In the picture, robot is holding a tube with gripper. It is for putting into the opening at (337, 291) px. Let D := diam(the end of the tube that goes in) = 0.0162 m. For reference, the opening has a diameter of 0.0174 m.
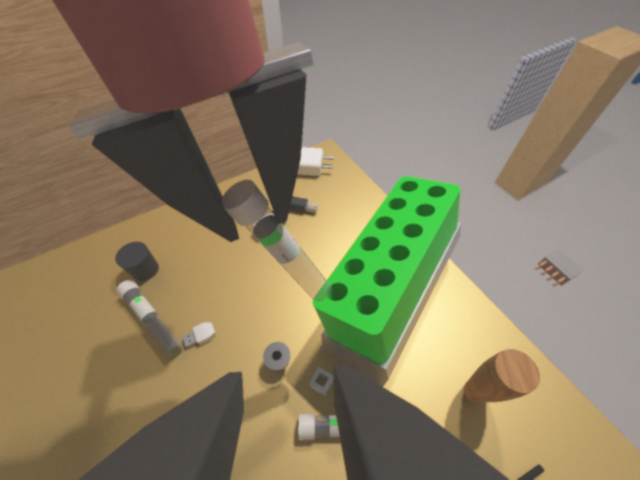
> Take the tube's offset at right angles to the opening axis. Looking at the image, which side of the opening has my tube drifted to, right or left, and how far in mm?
Left, 11.1 mm
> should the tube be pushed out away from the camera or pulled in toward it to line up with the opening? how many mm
pushed out away from the camera, 12.7 mm
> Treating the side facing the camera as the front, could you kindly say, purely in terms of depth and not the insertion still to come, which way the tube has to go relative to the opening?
Toward the back
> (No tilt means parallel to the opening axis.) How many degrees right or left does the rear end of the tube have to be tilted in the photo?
10.7° right.
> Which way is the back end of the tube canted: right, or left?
It's canted left.
